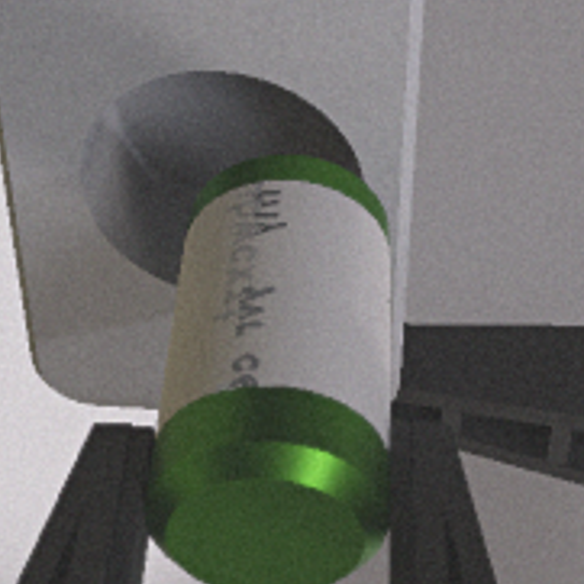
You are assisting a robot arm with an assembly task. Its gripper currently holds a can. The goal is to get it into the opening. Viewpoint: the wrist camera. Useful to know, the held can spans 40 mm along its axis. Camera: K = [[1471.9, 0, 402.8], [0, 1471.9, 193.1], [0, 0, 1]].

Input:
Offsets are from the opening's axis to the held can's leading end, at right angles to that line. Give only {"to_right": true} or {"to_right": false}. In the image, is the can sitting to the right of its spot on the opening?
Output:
{"to_right": true}
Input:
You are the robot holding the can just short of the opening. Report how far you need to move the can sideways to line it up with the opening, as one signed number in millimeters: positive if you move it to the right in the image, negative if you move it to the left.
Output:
-7.3 mm
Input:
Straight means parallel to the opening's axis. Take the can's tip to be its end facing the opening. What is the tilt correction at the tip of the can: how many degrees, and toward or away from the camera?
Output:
2° away from the camera
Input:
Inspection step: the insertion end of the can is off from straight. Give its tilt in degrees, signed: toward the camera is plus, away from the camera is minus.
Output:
2°
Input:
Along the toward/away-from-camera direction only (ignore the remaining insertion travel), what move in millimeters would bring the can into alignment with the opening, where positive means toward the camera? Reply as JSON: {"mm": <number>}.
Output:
{"mm": 1.1}
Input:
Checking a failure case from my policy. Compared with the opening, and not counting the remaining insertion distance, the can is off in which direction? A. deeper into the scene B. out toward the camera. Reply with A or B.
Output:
A
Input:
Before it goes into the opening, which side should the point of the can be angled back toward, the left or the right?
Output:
It should be angled back toward the right.
